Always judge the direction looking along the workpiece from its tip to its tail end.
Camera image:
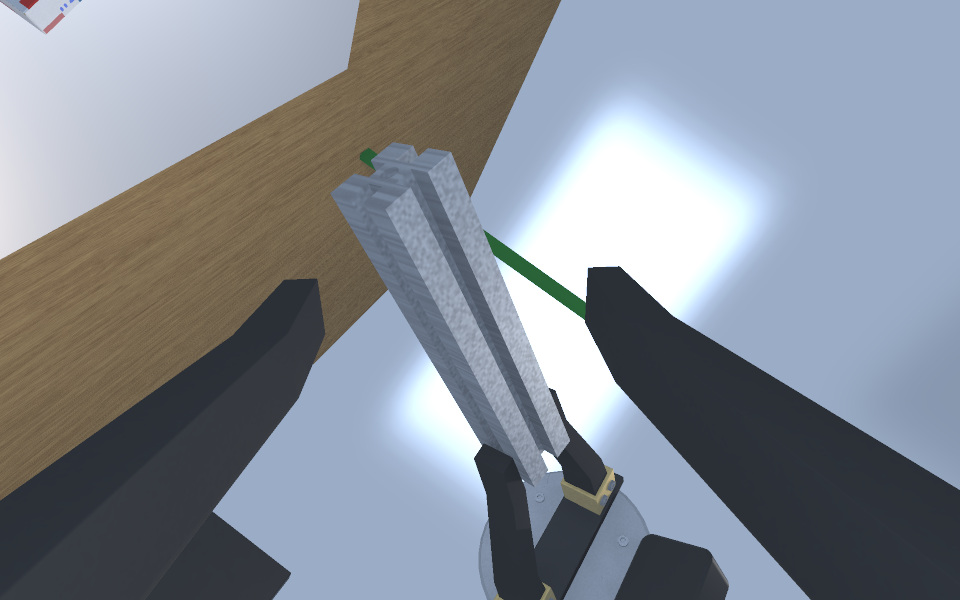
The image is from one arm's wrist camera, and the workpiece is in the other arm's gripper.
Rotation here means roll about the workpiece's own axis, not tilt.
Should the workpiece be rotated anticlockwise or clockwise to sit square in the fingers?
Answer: anticlockwise
